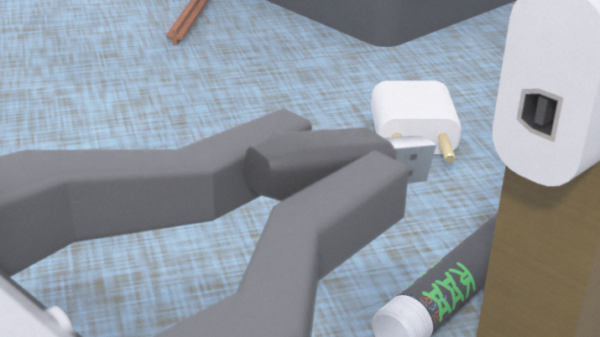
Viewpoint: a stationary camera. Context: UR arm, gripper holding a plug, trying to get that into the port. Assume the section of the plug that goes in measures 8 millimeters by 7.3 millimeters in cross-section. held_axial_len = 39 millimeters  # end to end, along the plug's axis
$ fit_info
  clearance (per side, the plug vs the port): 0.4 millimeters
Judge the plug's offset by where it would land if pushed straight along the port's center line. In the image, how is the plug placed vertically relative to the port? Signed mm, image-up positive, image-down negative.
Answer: +4.0 mm
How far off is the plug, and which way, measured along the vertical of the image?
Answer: 4.0 mm toward the top
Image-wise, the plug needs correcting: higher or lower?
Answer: Lower
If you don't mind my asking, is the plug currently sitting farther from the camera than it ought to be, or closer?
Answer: farther
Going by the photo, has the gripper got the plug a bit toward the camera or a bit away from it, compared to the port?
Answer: A bit away from the camera, 3.8 mm.
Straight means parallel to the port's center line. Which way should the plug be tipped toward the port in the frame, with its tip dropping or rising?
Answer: rising
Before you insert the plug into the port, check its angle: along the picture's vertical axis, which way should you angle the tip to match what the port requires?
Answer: Up
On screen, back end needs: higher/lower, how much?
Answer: Lower, 17°
